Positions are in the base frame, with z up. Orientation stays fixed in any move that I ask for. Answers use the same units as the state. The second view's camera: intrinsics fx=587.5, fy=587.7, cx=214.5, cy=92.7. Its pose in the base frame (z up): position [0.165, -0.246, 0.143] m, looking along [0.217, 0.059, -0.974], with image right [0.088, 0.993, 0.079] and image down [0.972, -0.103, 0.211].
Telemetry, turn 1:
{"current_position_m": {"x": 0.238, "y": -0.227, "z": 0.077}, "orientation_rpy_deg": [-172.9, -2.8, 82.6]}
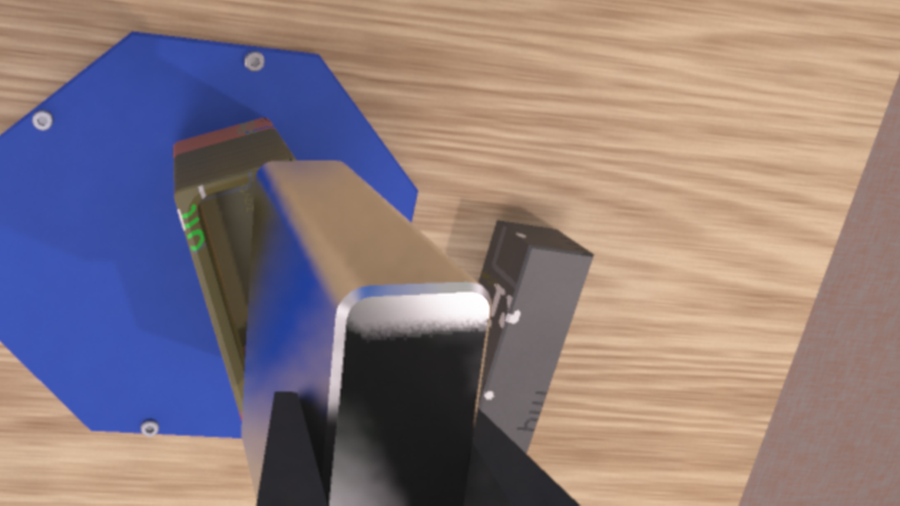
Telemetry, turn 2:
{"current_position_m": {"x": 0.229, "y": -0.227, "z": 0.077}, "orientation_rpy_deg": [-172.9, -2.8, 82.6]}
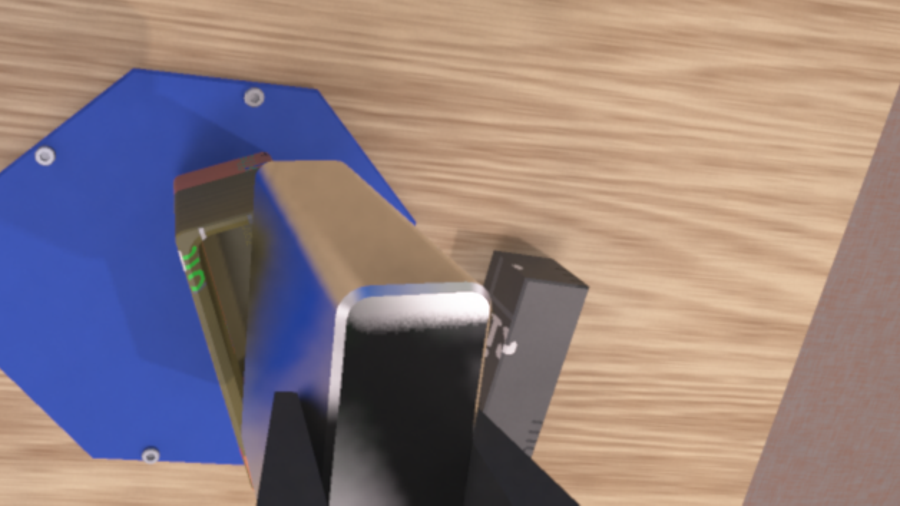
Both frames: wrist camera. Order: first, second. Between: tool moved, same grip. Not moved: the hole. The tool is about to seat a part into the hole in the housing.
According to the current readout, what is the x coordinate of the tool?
0.229 m

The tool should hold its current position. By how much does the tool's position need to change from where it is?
{"x": 0.000, "y": 0.000, "z": 0.000}

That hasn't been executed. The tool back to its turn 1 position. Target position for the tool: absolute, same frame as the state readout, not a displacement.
{"x": 0.238, "y": -0.227, "z": 0.077}
